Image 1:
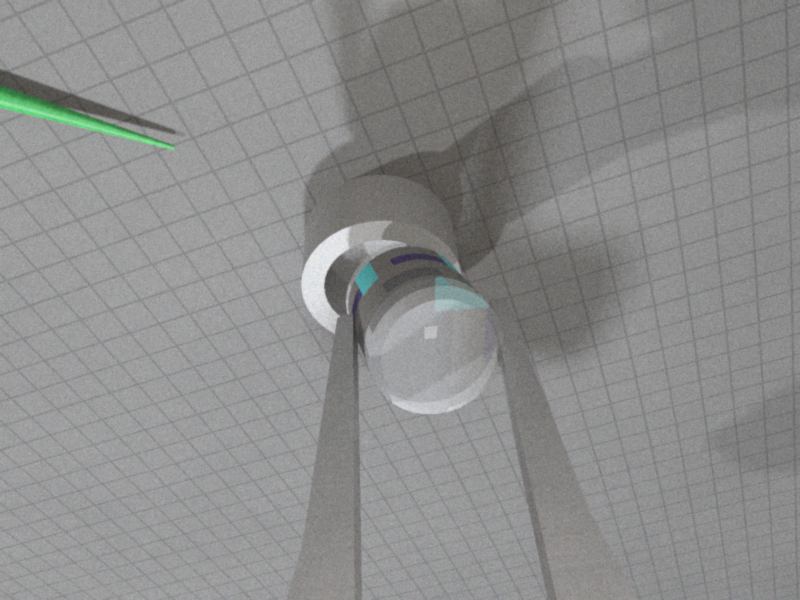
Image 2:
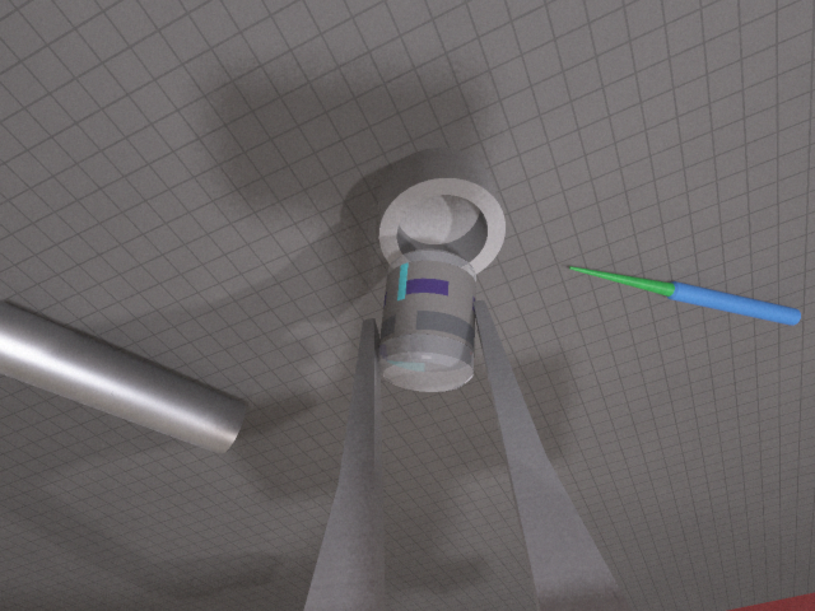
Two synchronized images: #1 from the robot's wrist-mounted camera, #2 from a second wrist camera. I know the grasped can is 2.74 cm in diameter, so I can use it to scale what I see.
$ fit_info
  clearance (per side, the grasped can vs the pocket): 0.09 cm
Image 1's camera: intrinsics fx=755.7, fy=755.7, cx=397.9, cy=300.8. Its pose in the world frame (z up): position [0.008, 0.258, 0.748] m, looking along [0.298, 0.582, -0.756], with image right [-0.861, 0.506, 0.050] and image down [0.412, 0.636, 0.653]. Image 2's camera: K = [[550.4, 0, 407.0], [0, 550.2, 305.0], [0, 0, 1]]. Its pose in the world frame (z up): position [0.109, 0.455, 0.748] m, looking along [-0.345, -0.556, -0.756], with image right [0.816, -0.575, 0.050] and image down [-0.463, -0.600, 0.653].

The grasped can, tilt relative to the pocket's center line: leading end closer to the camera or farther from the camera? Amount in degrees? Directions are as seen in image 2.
Closer, 20°

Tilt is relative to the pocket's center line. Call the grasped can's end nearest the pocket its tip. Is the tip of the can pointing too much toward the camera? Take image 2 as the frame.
Yes

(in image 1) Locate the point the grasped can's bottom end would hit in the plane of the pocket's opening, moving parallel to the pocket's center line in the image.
[399, 269]

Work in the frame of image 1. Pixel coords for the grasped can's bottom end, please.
[402, 295]

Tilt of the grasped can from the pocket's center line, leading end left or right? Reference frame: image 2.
Right

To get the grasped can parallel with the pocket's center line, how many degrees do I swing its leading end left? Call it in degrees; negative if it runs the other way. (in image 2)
11

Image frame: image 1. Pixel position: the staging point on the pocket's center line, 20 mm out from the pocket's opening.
[384, 341]

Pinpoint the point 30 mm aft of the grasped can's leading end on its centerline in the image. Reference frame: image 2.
[425, 358]

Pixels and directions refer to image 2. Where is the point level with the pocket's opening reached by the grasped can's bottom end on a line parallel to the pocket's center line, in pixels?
[429, 250]

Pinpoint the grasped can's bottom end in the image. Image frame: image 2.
[432, 270]

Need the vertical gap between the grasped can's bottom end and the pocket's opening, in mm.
10.3 mm

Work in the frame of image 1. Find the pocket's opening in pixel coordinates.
[382, 286]

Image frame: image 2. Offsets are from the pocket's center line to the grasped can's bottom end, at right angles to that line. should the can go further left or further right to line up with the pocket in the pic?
further right

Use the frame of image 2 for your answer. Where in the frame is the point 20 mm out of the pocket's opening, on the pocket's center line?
[449, 273]

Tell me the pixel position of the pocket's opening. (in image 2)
[442, 235]

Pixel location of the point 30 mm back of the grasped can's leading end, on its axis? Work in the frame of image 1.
[432, 344]

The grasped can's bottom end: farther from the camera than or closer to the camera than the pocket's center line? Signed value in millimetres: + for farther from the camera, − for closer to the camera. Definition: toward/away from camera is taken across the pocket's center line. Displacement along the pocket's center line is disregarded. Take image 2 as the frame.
5.2

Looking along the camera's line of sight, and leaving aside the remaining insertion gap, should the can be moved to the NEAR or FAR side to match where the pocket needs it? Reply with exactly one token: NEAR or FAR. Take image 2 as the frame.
NEAR

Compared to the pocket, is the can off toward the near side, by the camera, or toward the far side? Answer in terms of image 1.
Toward the near side, 5.3 mm.

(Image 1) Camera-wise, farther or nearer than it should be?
Nearer
